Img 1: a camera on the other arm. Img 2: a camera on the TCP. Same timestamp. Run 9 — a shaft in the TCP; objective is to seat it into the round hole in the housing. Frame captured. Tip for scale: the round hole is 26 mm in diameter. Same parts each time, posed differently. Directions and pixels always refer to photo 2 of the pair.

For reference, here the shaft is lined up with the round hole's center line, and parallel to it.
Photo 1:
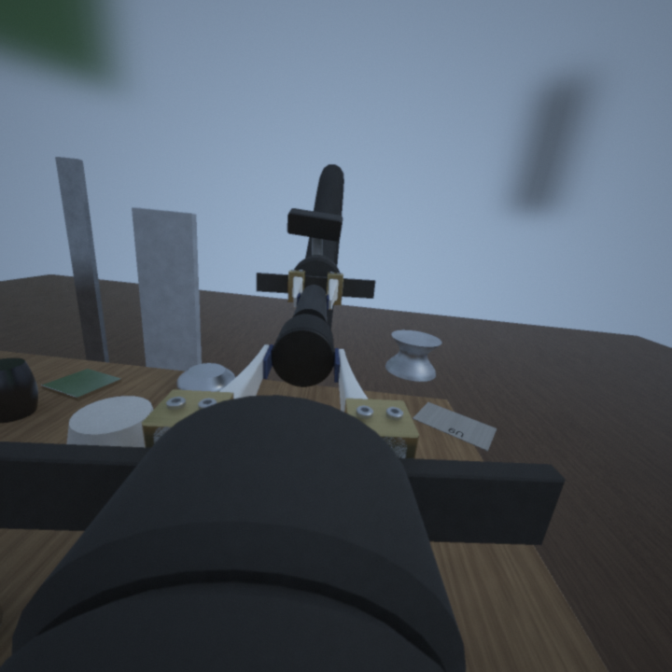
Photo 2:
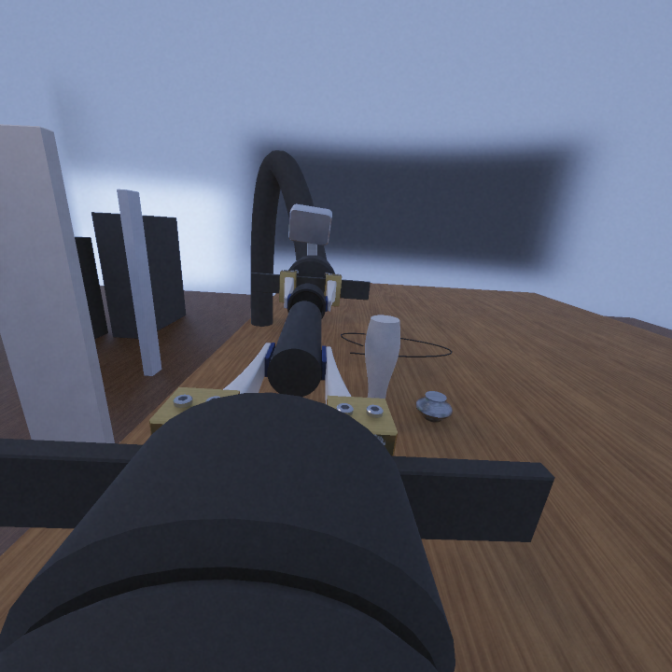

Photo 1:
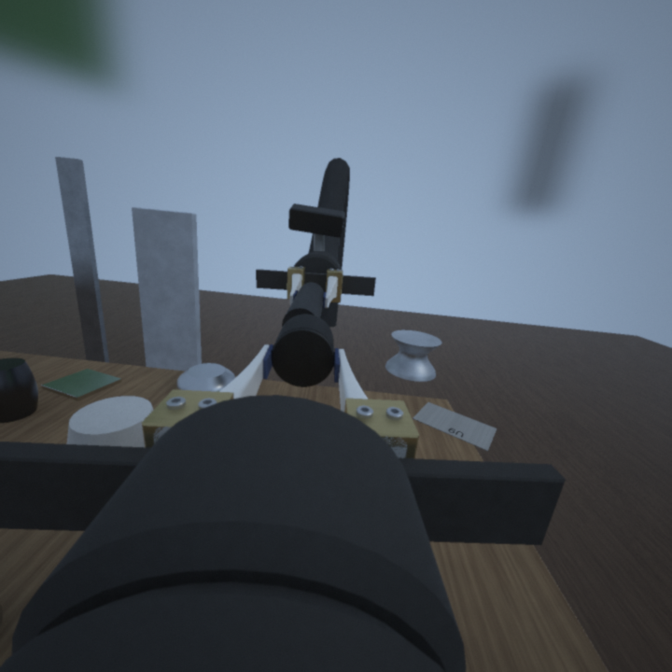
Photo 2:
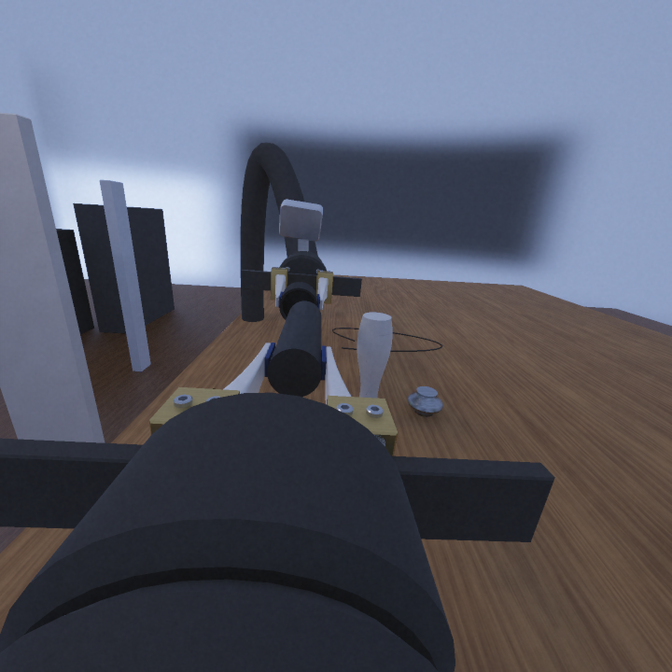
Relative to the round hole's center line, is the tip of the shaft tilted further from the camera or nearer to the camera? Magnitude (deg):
1° further
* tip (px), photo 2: (304, 317)
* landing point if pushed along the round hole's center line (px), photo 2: (305, 307)

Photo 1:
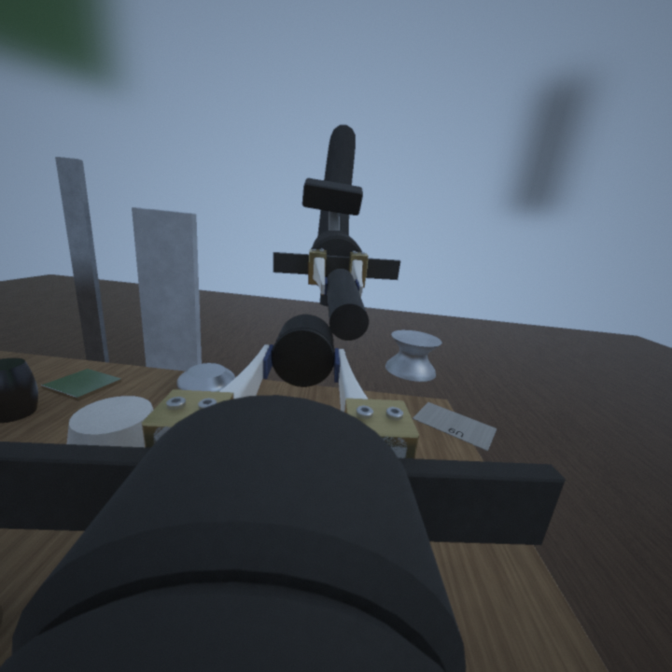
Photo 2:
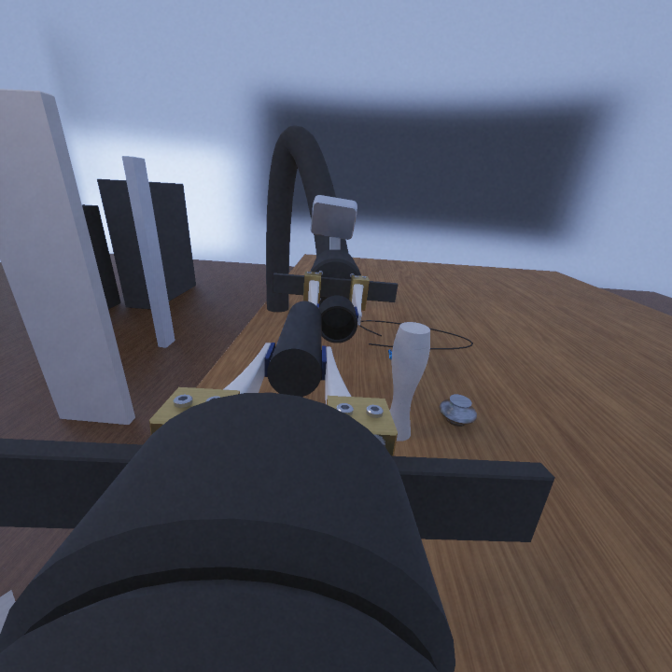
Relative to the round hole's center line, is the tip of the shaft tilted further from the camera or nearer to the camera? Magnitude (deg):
6° further
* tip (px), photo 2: (304, 317)
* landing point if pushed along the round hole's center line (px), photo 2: (306, 311)

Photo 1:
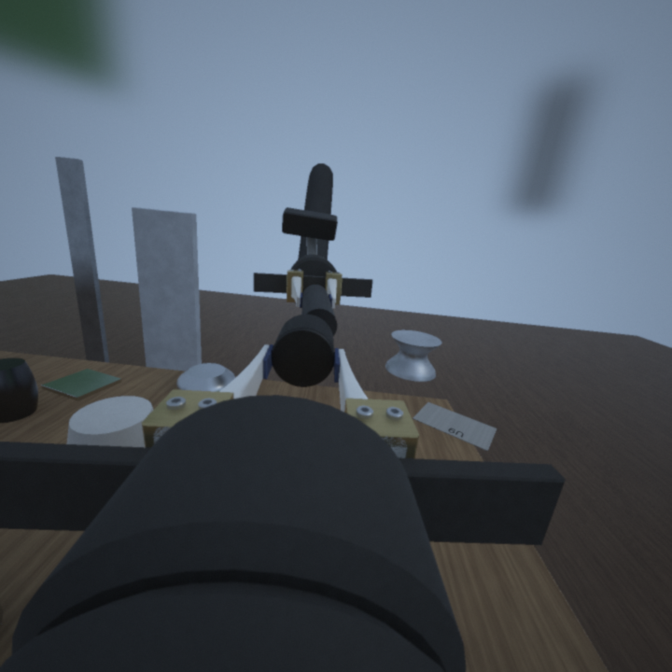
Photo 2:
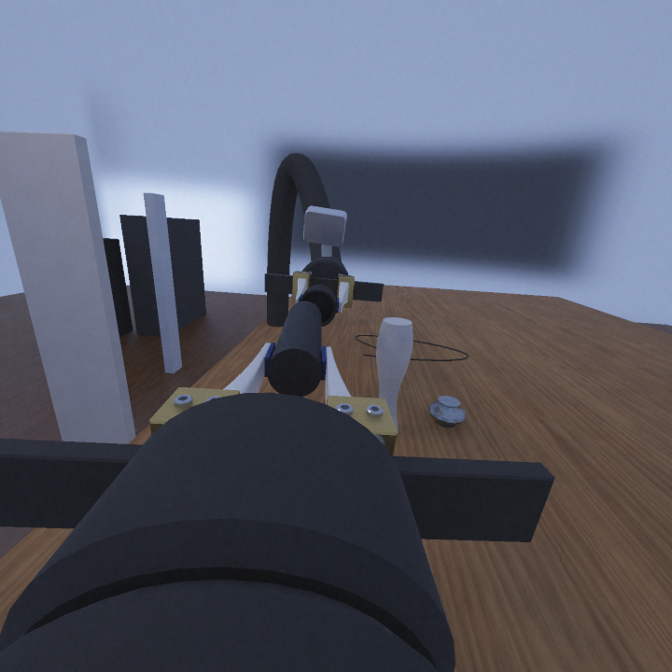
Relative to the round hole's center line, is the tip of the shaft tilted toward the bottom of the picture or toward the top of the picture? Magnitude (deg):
0°
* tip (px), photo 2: (304, 317)
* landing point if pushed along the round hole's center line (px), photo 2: (308, 307)

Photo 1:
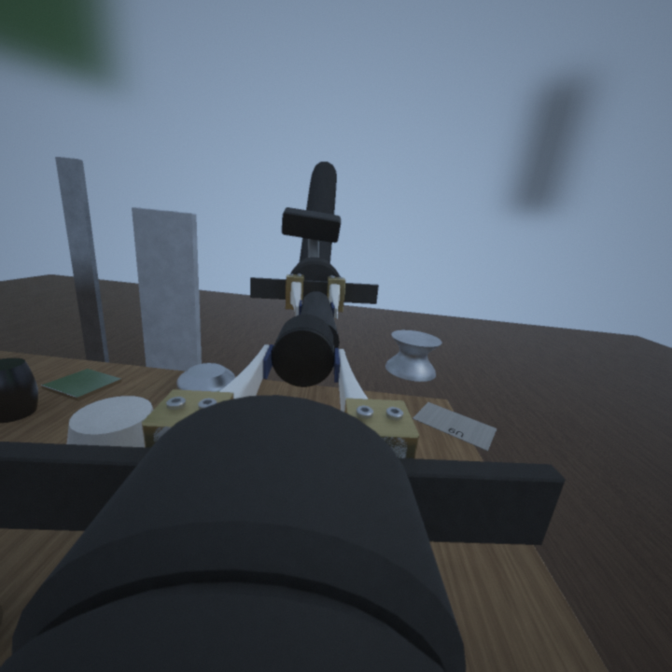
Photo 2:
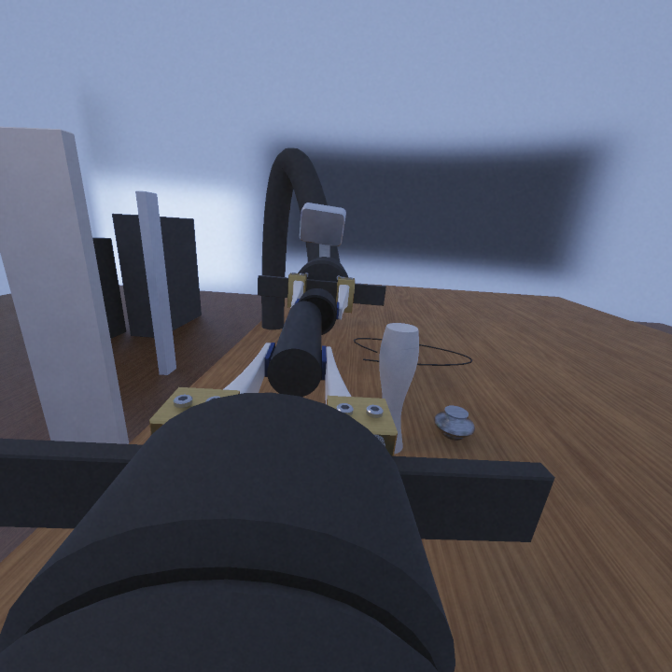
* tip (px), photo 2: (304, 317)
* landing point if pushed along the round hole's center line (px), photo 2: (305, 316)

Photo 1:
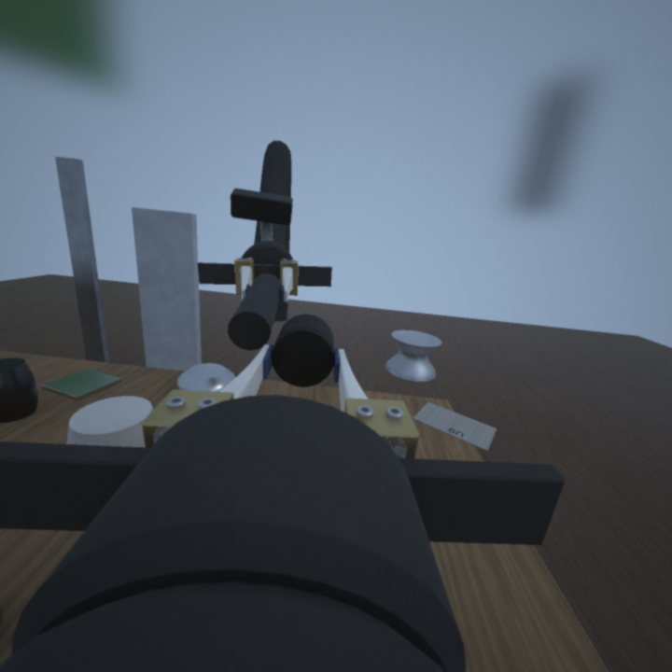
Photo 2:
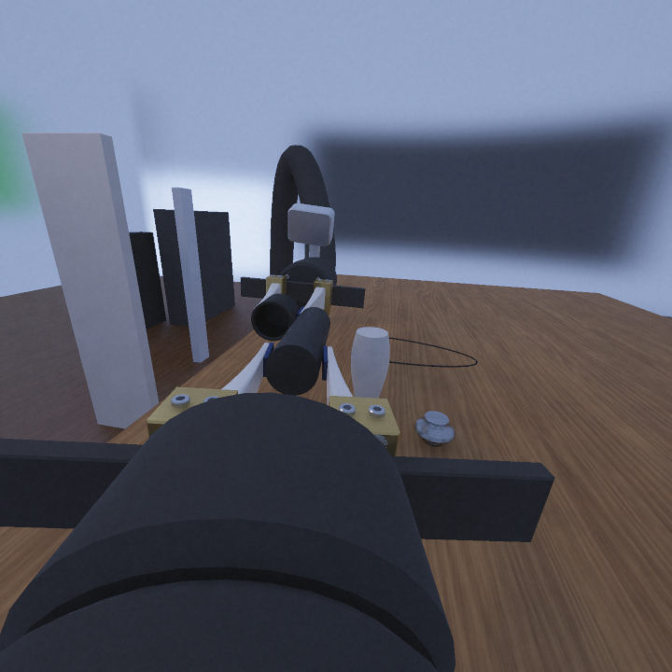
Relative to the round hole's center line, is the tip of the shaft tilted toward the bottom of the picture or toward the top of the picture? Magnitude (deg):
5° down
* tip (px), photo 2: (314, 323)
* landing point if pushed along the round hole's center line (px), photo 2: (314, 322)
